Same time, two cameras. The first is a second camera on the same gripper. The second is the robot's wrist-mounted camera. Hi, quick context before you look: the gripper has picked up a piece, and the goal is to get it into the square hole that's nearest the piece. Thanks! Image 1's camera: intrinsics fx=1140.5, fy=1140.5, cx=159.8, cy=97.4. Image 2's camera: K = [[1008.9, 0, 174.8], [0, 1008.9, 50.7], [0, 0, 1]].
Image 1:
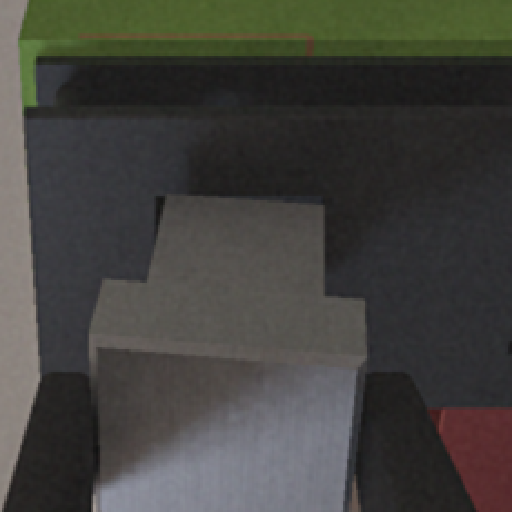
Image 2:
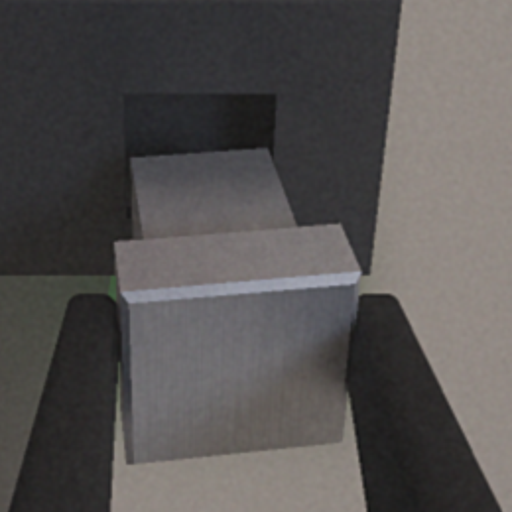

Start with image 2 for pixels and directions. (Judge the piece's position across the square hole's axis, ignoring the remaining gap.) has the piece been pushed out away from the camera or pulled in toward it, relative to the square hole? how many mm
pushed out away from the camera, 5 mm
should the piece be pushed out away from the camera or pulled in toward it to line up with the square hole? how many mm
pulled in toward the camera, 5 mm
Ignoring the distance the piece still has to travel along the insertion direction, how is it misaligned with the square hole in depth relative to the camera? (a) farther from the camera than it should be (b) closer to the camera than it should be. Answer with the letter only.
a
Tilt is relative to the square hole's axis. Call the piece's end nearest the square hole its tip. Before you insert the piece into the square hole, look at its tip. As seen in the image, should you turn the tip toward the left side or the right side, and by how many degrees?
The right side, 7.3 degrees
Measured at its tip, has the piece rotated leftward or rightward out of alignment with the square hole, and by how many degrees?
Leftward, 7.3°
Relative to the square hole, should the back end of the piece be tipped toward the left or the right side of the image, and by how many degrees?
Toward the left side, 7.3 degrees
